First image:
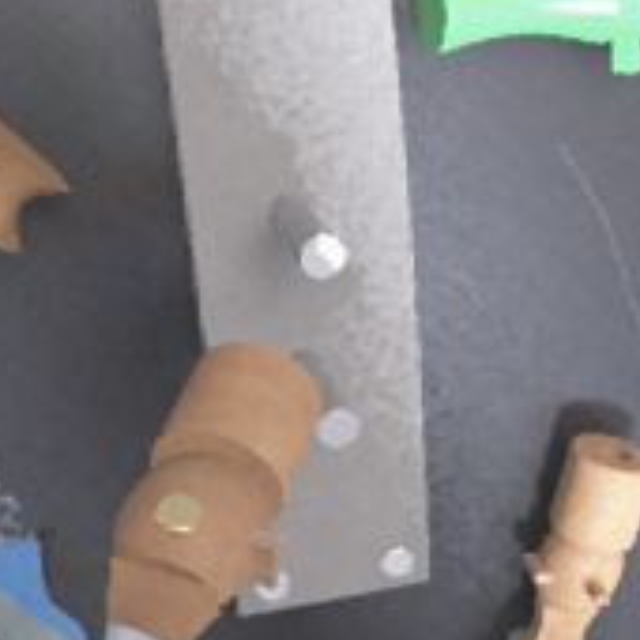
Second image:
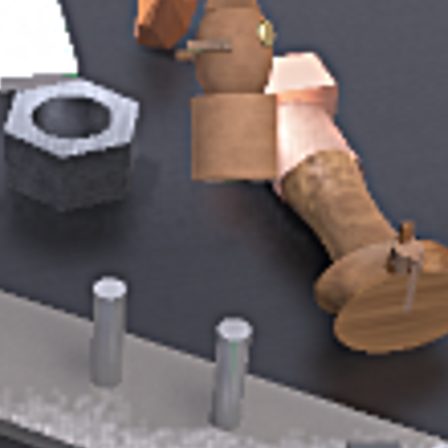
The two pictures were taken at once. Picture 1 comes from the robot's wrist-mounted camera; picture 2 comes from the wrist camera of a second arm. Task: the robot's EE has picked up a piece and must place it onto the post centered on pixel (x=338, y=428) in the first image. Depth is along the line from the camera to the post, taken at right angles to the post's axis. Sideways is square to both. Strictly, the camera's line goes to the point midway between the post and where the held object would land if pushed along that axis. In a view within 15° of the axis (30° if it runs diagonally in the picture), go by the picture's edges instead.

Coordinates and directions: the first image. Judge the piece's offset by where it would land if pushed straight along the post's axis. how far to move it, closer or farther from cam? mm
farther, 19.3 mm
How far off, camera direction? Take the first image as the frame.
19.3 mm too close to the camera.
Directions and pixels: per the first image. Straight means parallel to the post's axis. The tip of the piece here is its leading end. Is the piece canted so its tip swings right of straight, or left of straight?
Right
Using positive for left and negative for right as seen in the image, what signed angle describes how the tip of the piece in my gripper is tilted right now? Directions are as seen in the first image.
-36°
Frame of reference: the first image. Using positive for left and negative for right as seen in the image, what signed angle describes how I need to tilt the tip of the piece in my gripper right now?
36°
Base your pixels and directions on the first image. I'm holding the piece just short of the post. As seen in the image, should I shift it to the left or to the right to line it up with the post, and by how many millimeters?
To the right, 6.1 mm
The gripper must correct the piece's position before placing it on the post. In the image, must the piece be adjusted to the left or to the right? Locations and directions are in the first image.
To the right
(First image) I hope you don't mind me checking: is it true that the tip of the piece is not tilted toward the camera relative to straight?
No
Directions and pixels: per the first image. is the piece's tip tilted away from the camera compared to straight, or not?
no
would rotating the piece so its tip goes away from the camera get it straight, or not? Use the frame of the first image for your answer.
yes
